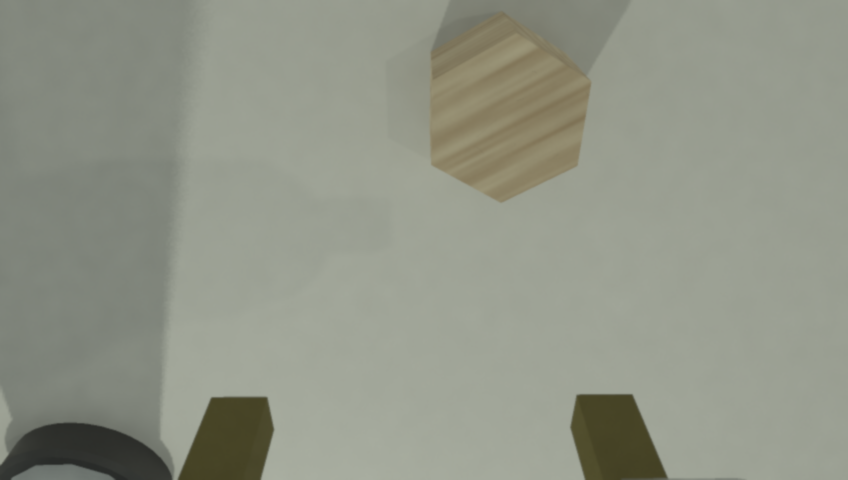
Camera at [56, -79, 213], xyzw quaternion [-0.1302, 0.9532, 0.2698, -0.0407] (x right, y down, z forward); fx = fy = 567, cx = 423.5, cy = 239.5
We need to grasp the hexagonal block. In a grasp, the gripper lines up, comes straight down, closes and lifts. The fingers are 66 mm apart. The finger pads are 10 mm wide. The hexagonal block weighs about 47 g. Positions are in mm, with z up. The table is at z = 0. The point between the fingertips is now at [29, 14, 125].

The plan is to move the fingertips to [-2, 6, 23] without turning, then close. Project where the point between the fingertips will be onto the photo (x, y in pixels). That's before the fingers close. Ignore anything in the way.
[508, 195]

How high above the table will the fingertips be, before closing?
23 mm

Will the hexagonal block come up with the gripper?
No

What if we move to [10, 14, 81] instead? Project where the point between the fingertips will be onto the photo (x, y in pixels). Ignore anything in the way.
[484, 300]

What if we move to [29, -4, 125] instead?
[445, 346]

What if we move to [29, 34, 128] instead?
[399, 473]

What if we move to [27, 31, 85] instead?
[412, 340]

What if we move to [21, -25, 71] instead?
[490, 157]

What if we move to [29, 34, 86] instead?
[403, 348]

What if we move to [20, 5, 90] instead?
[462, 288]
